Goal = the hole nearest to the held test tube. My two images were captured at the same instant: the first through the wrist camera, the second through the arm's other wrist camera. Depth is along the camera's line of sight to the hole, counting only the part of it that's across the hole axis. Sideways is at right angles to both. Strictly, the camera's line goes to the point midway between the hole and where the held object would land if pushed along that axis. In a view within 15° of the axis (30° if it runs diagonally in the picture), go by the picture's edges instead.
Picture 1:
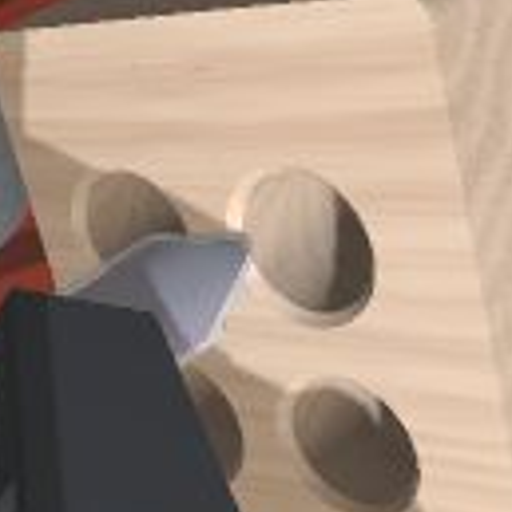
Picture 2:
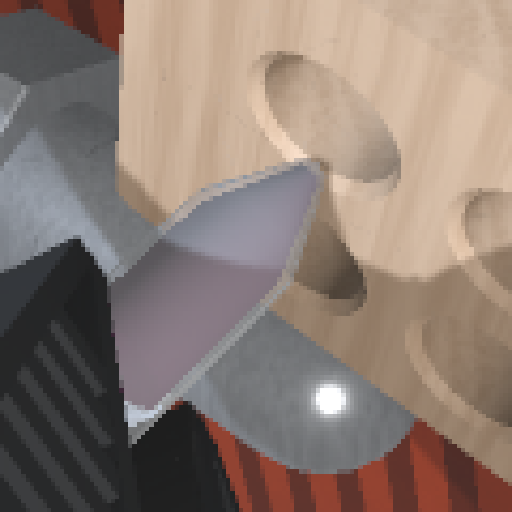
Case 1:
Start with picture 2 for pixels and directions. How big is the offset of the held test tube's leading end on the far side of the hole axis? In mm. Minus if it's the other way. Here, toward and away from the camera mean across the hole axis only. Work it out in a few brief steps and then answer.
Picture 2: tip at (312, 170), hole at (321, 127)
Picture 1: tip at (241, 248), hole at (298, 248)
Let g be the gap along the axis, d the offset away from picture 2's camera, and s the offset to the right in picture 2
s ≈ 2.1 mm
In picture 2 it looks 3.5 mm out along the axis: 0.85 g + 0.52 d = 3.5
In picture 1 it looks -3.1 mm across the axis (down is positive): -0.73 d + 0.69 s = -3.1
Solving: g = 0.3 mm, d = 6.2 mm
=> 6.2
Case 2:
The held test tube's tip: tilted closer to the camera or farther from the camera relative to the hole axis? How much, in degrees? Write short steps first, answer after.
Tip at (312, 170)
20 mm back along its center line: (172, 306)
If it were straight, that would be at (177, 317)
The difference has a component of 3.8 px closer to the camera
At about 4.64 px/mm, that's 3.8 / 4.64 = 0.8 mm
Its back end leans asin(0.8 / 20) = 2° that way, so its tip points farther from the camera
=> farther, 2°
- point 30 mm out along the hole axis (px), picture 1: (82, 399)
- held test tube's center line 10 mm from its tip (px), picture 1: (179, 290)
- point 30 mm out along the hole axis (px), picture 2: (104, 358)
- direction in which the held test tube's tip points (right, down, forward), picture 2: [0.68, -0.54, 0.51]
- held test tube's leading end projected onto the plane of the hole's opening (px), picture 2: (314, 169)
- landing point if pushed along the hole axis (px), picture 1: (243, 247)
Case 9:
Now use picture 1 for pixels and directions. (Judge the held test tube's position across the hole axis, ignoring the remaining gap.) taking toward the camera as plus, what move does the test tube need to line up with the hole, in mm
+5.9 mm
